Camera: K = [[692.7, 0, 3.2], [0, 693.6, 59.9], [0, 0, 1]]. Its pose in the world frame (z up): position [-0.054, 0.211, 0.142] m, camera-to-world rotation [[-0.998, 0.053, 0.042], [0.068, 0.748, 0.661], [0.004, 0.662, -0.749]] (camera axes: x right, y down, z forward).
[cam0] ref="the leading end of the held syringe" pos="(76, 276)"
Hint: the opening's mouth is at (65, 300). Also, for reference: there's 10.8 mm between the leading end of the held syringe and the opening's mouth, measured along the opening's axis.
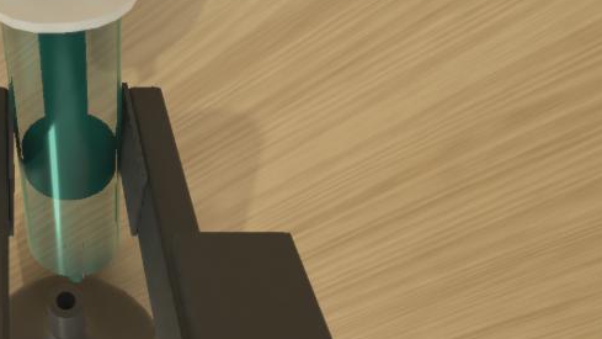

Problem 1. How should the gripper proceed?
Tilt the held syringe's back end 3.2° nearer to the camera, pivoting on its leading end. Move the held syringe 2.8 mm to the left. Then slide it straight in.

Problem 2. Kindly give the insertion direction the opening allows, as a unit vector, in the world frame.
[-0.03, 1.00, 0.00]

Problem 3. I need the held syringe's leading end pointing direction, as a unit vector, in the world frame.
[-0.03, 1.00, 0.06]

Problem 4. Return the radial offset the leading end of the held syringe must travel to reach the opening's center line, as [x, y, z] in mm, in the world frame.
[2.8, 0.1, -0.1]

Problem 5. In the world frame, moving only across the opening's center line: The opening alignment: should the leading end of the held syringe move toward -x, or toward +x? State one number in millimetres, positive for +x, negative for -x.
2.8
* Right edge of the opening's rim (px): (75, 300)
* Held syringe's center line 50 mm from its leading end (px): (66, 116)
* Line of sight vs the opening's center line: 29.3°
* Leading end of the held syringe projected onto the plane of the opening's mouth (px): (77, 300)
